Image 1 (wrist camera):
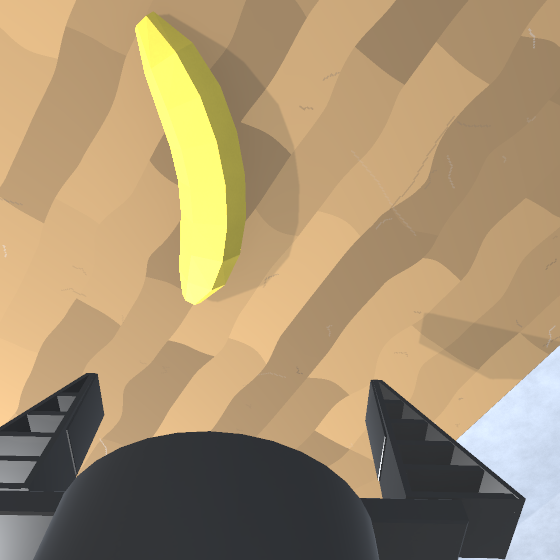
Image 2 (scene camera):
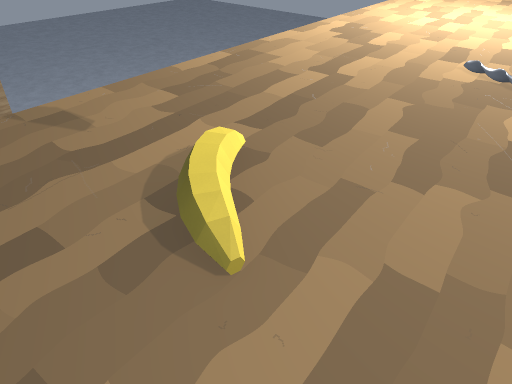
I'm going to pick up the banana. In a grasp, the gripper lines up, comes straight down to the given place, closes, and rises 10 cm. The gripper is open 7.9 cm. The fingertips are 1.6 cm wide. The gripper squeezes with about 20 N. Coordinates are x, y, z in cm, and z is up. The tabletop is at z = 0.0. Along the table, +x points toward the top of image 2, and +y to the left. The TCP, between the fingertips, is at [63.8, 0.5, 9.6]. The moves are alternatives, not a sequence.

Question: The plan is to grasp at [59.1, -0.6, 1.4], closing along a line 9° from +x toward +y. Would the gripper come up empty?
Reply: Yes

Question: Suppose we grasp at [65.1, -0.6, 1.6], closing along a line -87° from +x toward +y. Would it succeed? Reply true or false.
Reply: false

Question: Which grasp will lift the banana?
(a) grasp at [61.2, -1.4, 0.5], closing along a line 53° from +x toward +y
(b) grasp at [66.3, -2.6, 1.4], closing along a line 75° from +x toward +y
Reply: (a)

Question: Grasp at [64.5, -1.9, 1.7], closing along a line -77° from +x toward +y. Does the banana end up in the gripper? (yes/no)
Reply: no

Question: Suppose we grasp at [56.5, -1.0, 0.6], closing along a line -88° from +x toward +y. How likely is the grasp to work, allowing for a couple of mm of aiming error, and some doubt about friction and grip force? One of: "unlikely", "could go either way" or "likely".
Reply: likely

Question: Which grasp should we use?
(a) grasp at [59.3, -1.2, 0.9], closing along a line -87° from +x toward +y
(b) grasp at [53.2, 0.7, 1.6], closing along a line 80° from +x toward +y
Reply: (a)
